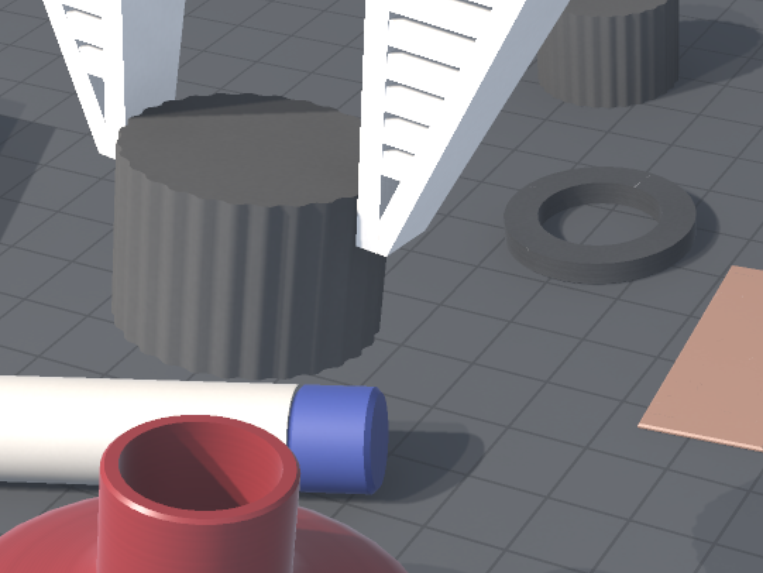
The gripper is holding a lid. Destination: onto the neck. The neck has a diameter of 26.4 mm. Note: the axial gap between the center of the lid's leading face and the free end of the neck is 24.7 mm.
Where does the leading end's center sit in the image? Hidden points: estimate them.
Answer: (247, 313)
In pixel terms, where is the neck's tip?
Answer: (201, 464)
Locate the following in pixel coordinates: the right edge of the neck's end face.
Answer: (296, 469)
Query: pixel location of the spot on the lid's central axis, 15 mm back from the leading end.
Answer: (253, 206)
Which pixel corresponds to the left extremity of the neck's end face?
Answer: (104, 459)
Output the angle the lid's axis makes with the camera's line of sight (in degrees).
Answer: 62
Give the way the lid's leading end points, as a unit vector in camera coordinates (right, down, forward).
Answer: [-0.12, 0.87, 0.47]
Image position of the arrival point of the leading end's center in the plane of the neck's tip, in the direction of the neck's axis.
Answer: (236, 476)
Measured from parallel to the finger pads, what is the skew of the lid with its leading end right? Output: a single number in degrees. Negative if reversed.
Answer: 1
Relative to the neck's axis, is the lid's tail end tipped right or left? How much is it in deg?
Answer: 0 degrees
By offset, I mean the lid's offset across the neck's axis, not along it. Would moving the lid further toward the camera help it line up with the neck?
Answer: No
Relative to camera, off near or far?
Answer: Near
